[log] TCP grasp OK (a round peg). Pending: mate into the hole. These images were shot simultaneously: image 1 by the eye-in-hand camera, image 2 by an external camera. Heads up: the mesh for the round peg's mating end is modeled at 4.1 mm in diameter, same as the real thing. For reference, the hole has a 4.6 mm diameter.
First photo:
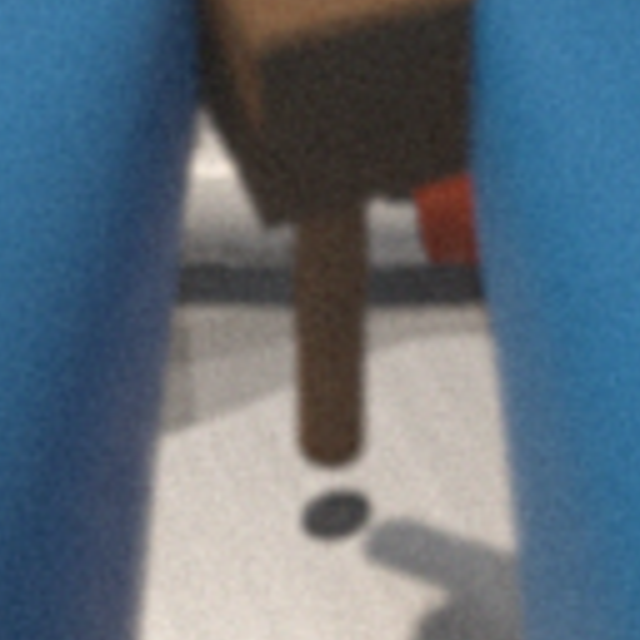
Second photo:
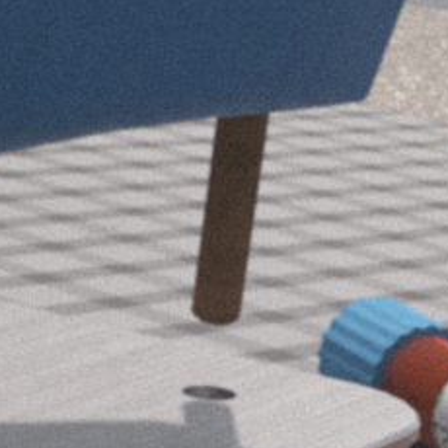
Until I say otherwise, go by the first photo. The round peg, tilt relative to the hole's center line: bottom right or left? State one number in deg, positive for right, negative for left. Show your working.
Bottom at (331, 448)
30 mm back along its center line: (329, 79)
If it were straight, that would be at (196, 47)
The difference has a component of 114.0 px right
At about 20.02 px/mm, that's 114.0 / 20.02 = 5.7 mm
Its rear end leans asin(5.7 / 30) = 11° that way, so its bottom points left
Answer: -11

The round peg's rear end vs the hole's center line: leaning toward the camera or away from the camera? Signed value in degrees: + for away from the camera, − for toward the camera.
-10

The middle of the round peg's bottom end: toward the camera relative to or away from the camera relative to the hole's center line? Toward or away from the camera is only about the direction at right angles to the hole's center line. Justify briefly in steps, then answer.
The first photo: bottom at (331, 448), hole at (336, 514)
The second photo: bottom at (215, 316), hole at (209, 392)
Let g be the gap along the axis, d the offset away from the first photo's camera, and s the offset to the right in the first photo
s ≈ 1.0 mm
In the first photo it looks 3.9 mm out along the axis: 0.7 g + 0.71 d = 3.9
In the second photo it looks 6.3 mm out along the axis: 0.96 g + 0.21 d - 0.16 s = 6.3
Solving: g = 7.0 mm, d = -1.5 mm
Answer: toward
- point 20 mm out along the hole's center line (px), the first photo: (253, 280)
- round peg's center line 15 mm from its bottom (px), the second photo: (238, 148)
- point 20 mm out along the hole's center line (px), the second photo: (228, 155)
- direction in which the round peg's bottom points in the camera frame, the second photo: [-0.19, 0.81, 0.55]
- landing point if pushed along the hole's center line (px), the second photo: (208, 398)
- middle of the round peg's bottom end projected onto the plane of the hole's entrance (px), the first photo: (358, 524)
